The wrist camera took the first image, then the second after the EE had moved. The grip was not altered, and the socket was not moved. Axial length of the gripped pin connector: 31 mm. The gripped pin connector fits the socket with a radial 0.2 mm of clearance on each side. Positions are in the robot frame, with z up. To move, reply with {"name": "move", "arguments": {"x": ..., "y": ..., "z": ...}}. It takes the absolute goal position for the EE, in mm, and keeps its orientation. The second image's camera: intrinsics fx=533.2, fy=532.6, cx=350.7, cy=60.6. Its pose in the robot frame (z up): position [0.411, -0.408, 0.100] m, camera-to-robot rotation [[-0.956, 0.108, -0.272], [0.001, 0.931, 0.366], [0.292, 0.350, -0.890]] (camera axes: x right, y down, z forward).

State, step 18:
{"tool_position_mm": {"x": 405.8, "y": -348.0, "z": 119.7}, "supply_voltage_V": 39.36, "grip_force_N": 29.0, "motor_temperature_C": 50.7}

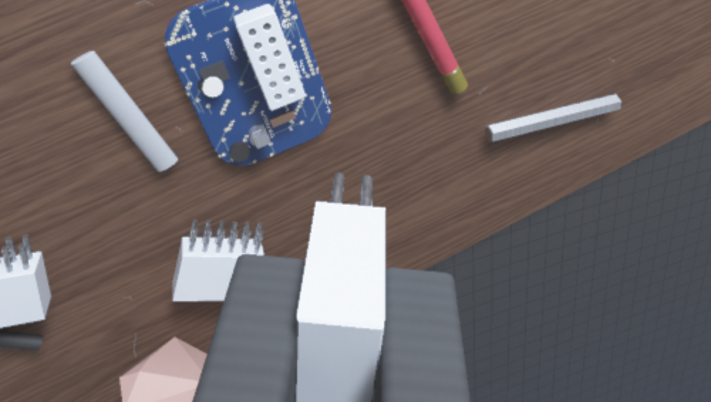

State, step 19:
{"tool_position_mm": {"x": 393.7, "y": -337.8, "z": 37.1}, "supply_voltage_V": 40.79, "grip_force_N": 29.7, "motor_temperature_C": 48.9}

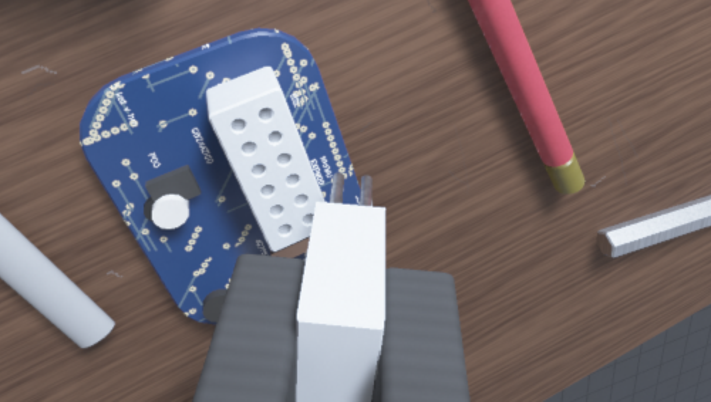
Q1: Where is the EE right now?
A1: {"x": 393.7, "y": -337.8, "z": 37.1}
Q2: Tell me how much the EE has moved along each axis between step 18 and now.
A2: {"x": -12.1, "y": 10.2, "z": -82.6}
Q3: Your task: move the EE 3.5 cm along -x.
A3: {"name": "move", "arguments": {"x": 358.7, "y": -337.8, "z": 37.1}}
